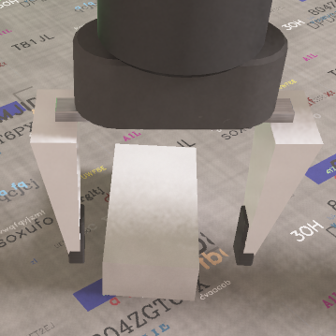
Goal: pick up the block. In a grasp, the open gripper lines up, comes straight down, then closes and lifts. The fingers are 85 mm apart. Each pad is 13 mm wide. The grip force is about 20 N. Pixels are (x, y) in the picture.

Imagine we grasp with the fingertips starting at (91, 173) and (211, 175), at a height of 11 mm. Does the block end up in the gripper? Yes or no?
Yes
